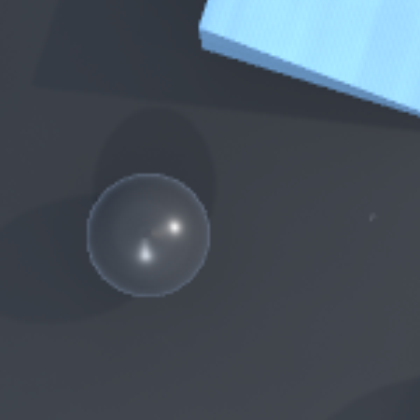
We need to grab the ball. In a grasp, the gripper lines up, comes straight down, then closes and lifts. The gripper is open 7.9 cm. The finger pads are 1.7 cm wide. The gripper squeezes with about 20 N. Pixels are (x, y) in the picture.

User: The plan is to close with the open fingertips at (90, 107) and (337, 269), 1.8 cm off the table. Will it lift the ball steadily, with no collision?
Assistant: No.
